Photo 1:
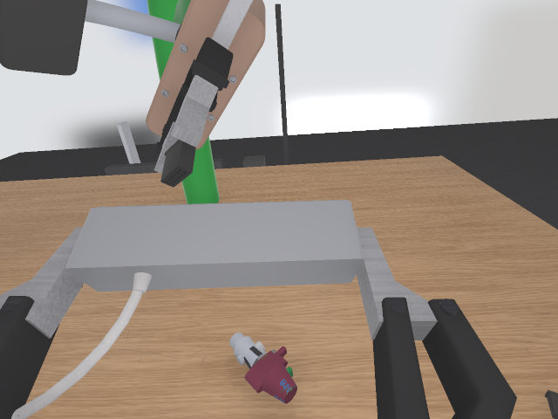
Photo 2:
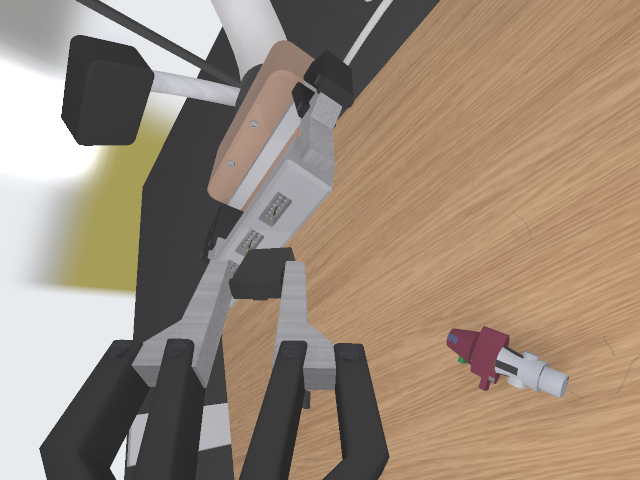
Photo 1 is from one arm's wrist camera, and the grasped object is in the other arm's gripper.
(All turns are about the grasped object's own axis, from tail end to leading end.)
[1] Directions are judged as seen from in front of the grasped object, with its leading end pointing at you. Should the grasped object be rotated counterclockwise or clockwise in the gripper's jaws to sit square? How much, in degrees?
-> Counterclockwise, 11°
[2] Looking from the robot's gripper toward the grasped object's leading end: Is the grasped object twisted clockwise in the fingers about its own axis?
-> No
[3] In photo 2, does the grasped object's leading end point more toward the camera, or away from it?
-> Away
